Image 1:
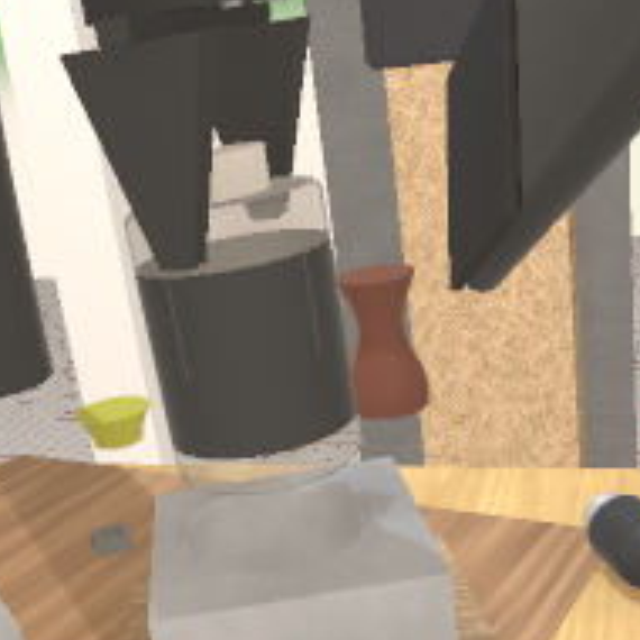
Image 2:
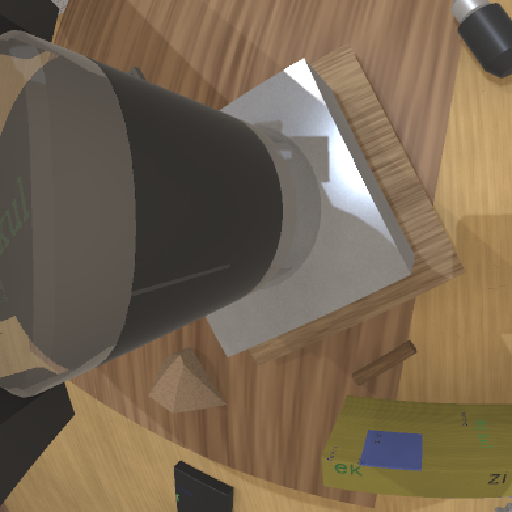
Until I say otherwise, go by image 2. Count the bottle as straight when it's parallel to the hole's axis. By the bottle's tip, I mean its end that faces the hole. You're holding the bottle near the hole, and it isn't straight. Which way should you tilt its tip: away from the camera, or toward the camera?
away

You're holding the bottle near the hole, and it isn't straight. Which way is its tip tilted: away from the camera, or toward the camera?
toward

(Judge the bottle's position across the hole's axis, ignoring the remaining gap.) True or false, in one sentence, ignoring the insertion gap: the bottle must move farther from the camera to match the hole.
True, it must move farther from the camera.
